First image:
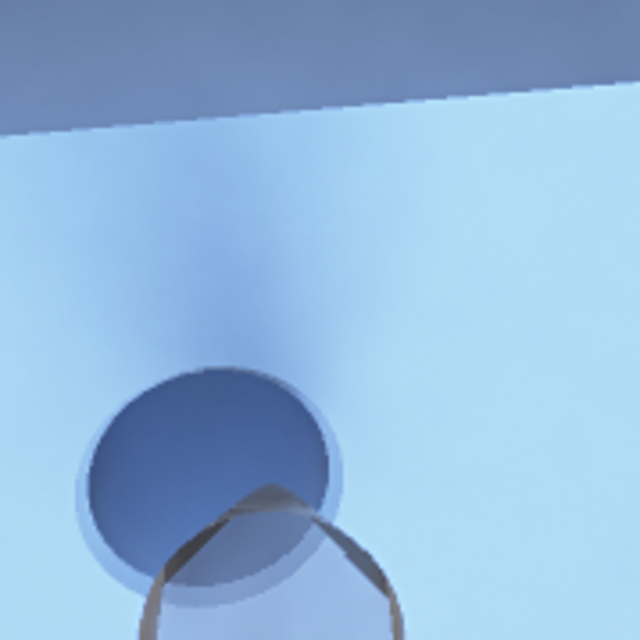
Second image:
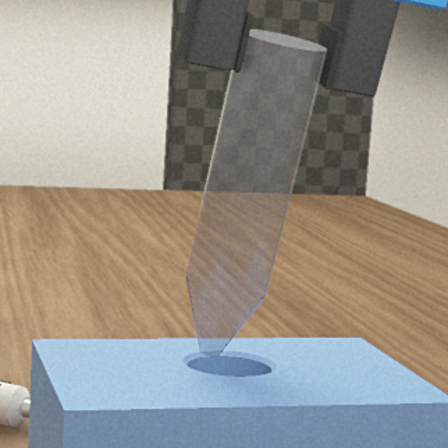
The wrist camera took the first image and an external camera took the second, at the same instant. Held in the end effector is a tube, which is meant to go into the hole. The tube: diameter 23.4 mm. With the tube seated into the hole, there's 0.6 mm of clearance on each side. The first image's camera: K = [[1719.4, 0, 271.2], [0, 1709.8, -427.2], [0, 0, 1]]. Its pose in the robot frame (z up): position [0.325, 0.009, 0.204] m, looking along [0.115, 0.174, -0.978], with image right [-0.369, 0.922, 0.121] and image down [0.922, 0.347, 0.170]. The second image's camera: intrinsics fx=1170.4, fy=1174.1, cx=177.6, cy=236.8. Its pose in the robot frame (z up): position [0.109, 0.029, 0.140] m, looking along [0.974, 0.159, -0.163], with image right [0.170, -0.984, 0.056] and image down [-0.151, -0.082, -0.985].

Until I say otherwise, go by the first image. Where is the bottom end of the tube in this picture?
(271, 513)

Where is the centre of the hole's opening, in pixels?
(210, 488)

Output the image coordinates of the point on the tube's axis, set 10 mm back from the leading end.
(271, 571)

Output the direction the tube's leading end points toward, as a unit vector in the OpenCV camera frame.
[0.00, 0.00, 1.00]

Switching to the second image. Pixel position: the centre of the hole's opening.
(229, 363)

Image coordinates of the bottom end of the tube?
(209, 352)

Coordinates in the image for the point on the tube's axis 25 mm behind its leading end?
(228, 271)

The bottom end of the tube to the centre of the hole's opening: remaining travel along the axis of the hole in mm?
2.9 mm

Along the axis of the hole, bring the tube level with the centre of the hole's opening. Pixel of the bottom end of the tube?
(209, 362)

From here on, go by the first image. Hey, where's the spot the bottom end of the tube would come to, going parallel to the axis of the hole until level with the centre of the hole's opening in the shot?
(268, 492)

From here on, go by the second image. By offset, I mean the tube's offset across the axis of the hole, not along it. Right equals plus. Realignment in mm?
5.9 mm

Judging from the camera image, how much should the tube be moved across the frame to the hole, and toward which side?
5.9 mm toward the right

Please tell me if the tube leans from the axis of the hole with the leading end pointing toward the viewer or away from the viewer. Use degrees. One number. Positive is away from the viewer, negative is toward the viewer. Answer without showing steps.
8

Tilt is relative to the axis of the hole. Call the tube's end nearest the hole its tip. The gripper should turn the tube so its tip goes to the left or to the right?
So the tip goes to the right.

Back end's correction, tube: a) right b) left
b

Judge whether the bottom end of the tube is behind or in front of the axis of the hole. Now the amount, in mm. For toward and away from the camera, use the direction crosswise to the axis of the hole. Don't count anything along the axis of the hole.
0.5 mm in front
